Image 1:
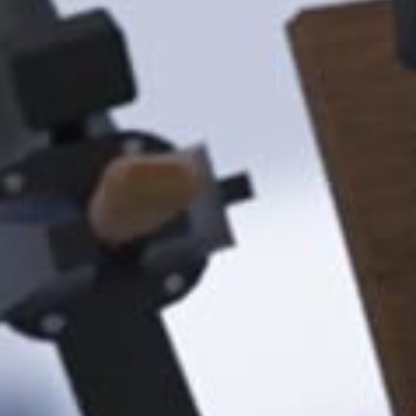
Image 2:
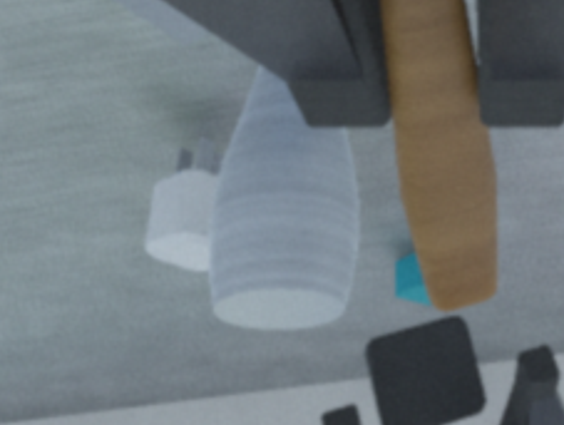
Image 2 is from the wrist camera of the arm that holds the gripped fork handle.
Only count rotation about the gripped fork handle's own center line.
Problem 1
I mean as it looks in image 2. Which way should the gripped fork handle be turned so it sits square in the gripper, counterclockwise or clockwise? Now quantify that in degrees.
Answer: clockwise, 16°
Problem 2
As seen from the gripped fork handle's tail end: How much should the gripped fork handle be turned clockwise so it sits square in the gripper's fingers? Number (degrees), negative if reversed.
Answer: 16
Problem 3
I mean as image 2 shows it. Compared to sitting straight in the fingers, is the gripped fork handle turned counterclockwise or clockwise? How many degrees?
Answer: counterclockwise, 16°
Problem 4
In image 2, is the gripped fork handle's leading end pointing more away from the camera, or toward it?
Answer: away
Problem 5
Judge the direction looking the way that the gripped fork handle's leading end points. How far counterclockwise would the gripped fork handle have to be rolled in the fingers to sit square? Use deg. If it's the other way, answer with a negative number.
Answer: -16
